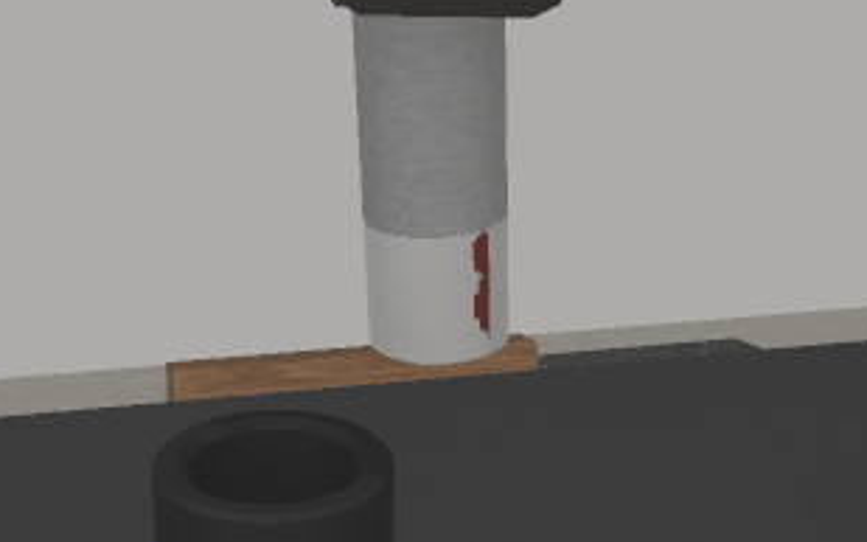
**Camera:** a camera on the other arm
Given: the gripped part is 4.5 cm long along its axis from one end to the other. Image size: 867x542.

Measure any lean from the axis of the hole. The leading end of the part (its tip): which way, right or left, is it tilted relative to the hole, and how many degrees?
Right, 3.0°

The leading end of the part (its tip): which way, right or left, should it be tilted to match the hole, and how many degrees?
Left, 3.0°

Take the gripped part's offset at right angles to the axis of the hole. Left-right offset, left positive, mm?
-12 mm

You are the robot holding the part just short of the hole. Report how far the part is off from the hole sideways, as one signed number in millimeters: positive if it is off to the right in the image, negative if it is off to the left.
+12 mm

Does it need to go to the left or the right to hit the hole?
left

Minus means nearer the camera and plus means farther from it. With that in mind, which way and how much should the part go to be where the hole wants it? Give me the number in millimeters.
-18 mm

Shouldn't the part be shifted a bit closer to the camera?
Yes

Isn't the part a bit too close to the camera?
No
